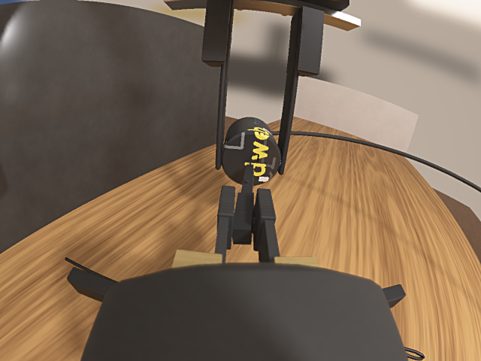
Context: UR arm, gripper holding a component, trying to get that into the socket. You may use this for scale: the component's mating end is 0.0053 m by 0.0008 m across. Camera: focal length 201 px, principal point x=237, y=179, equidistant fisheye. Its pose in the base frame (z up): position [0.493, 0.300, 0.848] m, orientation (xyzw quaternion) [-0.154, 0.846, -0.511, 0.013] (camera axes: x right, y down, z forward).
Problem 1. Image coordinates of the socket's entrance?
x=258, y=158

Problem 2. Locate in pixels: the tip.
x=250, y=164

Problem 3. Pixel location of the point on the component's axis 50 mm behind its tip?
x=244, y=214

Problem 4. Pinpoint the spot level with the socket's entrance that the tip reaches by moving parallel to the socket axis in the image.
x=250, y=164

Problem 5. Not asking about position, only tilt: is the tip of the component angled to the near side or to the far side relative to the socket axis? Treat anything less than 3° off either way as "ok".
ok

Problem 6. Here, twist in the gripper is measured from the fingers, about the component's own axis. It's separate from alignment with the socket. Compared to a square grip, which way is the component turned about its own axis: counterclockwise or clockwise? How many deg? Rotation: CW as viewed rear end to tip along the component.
Can't tell exactly from this view: probably between 1° clockwise and 32° counterclockwise. A closer look or another angle would help.

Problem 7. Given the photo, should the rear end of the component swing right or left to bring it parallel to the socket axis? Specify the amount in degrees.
right, 5°

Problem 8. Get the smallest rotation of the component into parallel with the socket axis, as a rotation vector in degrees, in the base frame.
[3, 1, 5]

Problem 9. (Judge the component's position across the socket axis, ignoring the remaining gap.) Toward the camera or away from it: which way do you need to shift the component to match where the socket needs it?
Toward

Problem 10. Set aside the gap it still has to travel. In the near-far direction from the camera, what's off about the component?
It's too far from the camera.

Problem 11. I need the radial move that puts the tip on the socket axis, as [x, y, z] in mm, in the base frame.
[-4.0, -0.9, 5.1]

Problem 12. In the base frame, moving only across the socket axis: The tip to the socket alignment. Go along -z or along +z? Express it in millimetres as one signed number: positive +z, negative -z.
5.1

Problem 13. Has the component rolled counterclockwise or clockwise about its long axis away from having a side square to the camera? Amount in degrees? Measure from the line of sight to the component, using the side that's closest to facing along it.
Hard to tell from this view: somewhere between 4° clockwise and 29° counterclockwise. I'd look again from closer, or from another side.

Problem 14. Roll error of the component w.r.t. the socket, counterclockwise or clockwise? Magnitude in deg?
Can't tell exactly from this view: somewhere between 17° clockwise and 15° counterclockwise. I'd look again from closer, or from another side.

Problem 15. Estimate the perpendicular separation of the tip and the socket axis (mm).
6.6 mm
